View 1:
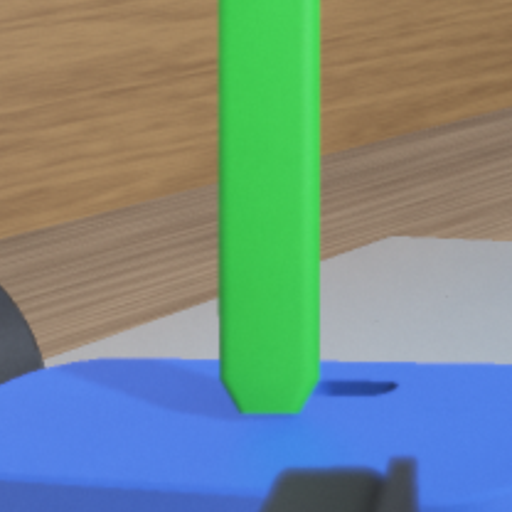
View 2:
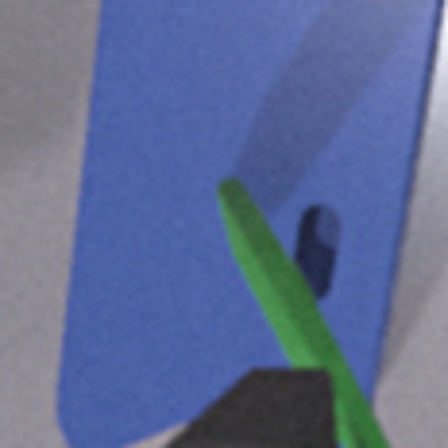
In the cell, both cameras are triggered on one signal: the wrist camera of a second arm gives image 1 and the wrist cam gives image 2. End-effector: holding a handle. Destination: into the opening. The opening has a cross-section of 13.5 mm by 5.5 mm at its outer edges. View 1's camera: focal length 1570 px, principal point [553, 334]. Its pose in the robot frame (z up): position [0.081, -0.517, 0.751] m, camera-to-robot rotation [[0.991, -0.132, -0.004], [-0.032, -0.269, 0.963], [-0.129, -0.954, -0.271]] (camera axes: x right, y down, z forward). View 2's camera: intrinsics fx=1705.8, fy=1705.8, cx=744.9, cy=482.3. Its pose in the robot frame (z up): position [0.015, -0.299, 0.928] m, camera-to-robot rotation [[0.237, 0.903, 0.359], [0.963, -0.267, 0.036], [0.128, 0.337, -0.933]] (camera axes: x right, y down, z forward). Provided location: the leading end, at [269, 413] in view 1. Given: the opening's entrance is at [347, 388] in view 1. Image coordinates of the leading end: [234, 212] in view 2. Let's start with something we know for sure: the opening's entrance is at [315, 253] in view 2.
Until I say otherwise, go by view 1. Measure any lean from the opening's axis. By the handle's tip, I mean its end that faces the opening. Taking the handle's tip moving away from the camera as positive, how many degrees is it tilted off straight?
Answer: -13°
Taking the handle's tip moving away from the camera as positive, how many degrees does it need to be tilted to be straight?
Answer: 13°
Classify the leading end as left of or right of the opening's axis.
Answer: Left
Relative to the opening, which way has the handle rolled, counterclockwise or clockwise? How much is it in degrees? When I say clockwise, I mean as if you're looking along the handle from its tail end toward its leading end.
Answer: Counterclockwise, 22 deg
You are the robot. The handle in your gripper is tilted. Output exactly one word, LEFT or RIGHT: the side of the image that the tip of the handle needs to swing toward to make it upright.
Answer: RIGHT
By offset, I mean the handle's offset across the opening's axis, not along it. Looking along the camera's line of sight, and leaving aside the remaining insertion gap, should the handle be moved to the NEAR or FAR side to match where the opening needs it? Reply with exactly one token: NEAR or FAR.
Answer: FAR
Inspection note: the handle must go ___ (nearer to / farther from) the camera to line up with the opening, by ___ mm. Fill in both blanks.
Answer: Farther from, 6.7 mm
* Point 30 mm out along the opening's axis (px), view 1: [304, 140]
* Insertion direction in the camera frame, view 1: [0.13, 0.95, 0.27]
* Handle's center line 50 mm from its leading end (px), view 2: [301, 327]
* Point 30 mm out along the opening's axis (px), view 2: [288, 307]
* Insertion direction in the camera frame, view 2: [-0.13, -0.34, 0.93]
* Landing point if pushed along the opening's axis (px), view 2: [235, 211]
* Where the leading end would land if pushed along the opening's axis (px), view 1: [270, 419]
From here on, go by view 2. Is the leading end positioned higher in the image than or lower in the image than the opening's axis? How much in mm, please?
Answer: Higher, 5.9 mm
